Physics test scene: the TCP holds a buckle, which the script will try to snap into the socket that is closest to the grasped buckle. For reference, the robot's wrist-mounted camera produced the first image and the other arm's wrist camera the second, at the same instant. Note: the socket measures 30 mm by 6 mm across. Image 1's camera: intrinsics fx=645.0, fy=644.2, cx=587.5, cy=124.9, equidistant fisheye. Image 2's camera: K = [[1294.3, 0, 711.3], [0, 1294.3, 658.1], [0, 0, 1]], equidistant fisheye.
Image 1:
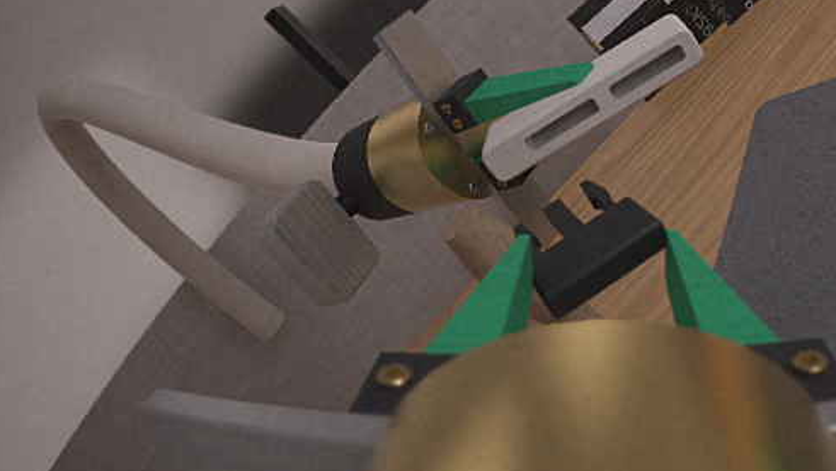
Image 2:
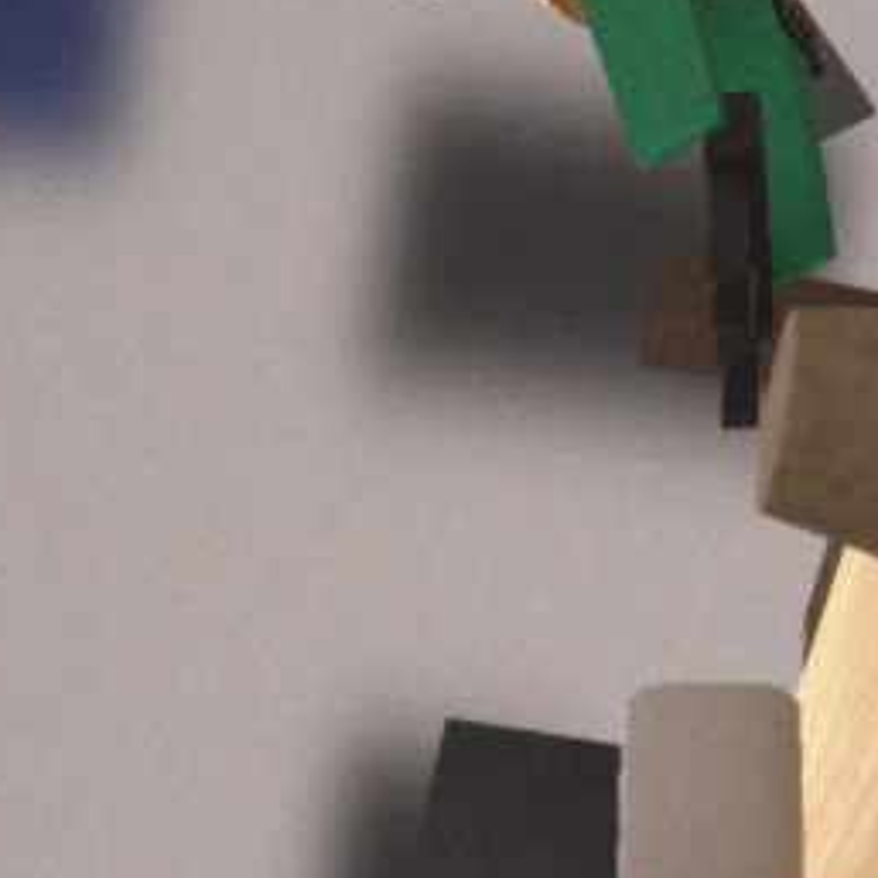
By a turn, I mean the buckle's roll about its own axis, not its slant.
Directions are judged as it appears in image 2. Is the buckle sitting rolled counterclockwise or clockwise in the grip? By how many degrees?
26.7 degrees clockwise
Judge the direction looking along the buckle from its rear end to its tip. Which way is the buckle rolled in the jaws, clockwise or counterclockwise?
Counterclockwise
